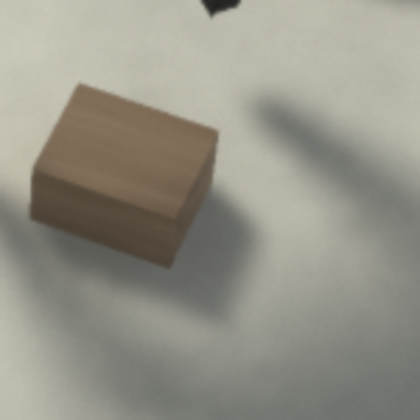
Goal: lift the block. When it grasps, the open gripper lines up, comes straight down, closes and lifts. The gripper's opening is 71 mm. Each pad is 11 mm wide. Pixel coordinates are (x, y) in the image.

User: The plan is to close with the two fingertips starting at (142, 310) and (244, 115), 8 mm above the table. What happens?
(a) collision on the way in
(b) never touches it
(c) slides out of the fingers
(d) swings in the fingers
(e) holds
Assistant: e
